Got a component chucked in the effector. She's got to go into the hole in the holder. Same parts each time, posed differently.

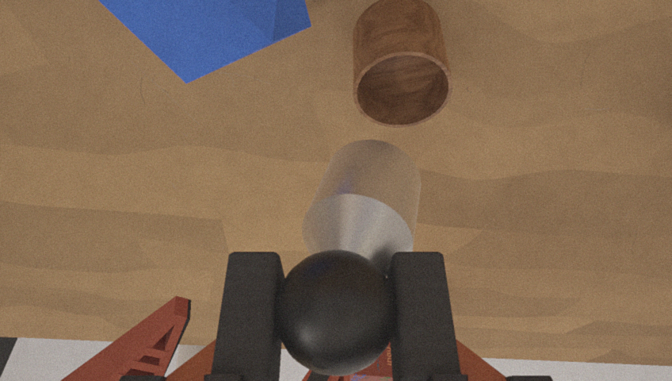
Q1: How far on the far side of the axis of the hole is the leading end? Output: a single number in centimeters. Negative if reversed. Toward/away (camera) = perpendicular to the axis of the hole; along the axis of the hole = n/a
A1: 0.59
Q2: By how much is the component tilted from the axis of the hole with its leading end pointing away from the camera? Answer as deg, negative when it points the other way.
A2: 19

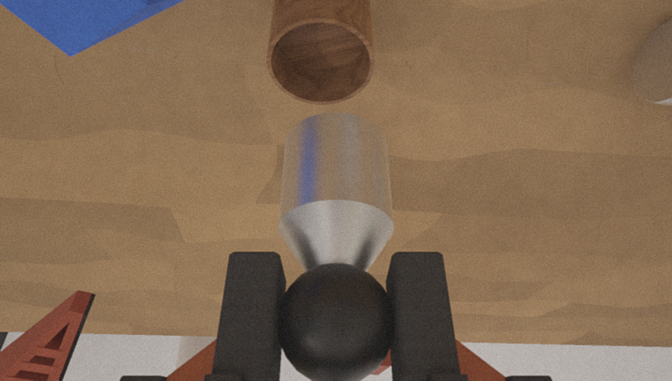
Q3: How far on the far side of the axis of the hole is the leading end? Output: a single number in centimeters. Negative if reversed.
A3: 0.71
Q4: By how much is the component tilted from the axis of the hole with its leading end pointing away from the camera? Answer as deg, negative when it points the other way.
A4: 0

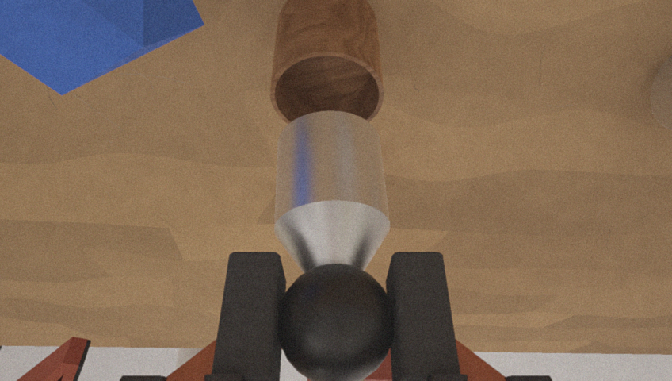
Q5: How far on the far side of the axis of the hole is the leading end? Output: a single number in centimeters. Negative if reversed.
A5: 0.58
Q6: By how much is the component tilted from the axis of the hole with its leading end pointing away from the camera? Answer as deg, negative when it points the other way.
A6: -1

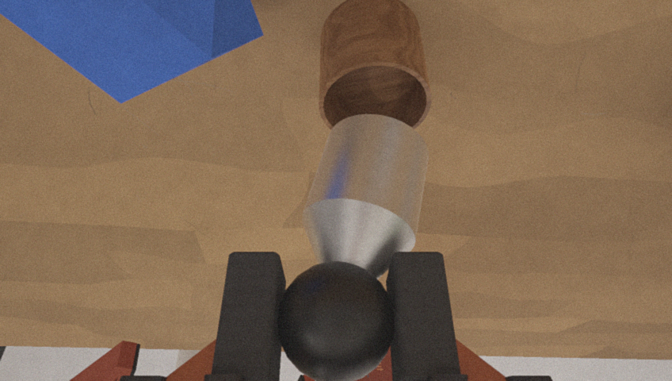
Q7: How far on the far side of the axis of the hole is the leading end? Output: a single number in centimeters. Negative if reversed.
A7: 0.44
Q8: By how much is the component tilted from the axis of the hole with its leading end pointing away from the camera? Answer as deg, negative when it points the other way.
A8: 2

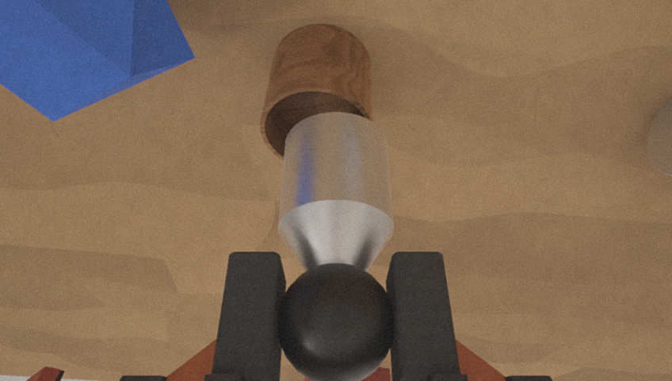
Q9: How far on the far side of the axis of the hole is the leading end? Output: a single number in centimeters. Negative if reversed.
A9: 0.08
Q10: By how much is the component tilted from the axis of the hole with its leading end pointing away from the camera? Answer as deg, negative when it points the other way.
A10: -5

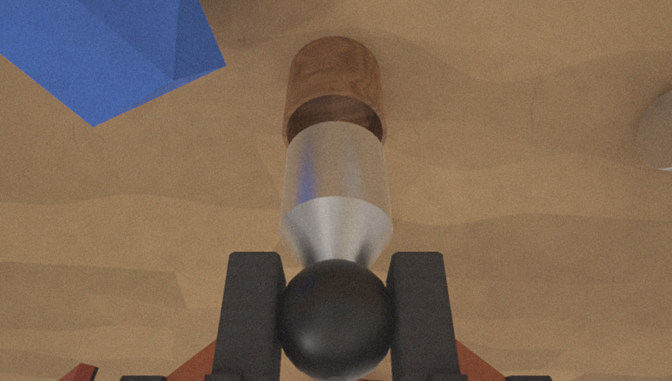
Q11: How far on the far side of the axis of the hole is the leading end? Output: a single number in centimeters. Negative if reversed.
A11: -0.01
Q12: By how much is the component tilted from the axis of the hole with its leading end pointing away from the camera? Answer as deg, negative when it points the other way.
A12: 0

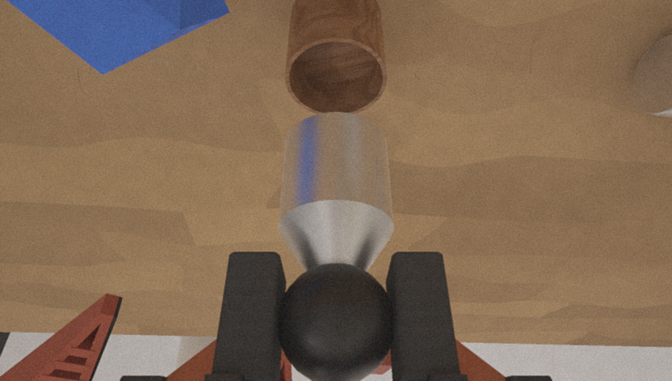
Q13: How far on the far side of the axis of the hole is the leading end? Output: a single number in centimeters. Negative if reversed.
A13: 0.00
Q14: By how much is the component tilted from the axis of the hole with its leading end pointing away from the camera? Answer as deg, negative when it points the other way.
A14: 0
